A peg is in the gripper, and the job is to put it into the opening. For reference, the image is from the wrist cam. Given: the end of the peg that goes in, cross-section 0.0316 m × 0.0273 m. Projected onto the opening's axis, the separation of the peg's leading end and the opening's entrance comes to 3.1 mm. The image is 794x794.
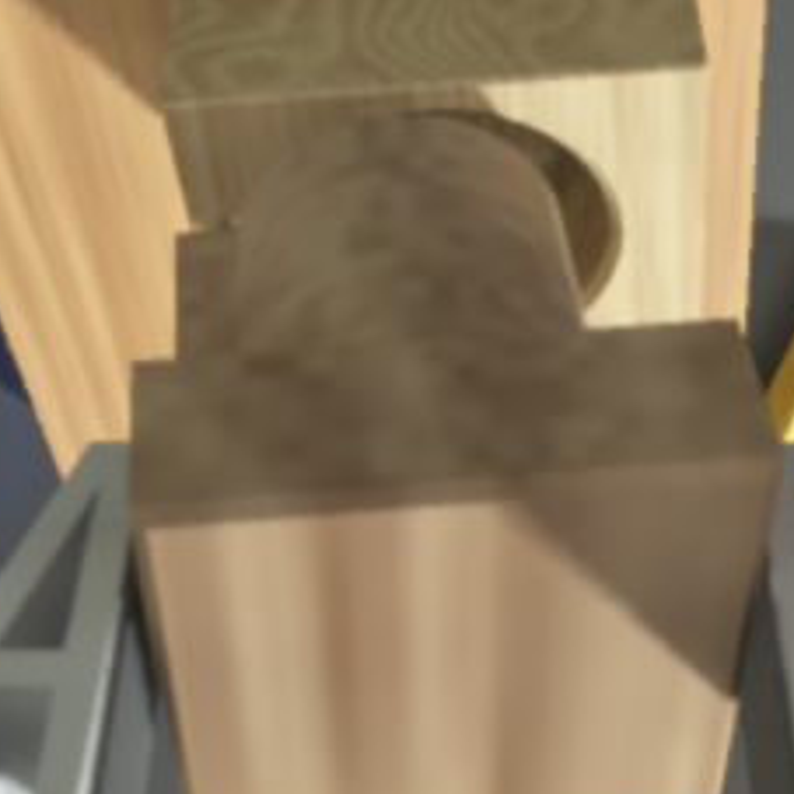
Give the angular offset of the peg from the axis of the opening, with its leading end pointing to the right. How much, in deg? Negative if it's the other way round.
-5
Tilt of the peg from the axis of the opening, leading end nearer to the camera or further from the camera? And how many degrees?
5 deg further
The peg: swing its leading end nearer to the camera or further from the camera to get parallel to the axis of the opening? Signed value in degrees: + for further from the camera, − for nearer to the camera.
-5
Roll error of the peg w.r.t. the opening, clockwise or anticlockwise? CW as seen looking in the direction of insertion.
clockwise
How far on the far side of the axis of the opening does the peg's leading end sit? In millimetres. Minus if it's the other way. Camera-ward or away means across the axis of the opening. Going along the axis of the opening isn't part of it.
-2
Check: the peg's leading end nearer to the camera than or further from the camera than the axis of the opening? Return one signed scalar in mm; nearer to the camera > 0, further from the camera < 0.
+2
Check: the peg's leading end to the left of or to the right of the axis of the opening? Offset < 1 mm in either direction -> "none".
left
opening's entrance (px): (448, 244)
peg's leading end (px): (398, 251)
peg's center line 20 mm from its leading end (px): (422, 421)
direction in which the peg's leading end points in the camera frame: [-0.11, -0.69, 0.72]
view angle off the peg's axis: 40 deg
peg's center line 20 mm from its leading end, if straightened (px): (397, 437)
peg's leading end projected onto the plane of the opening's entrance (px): (398, 225)
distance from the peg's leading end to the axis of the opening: 5 mm
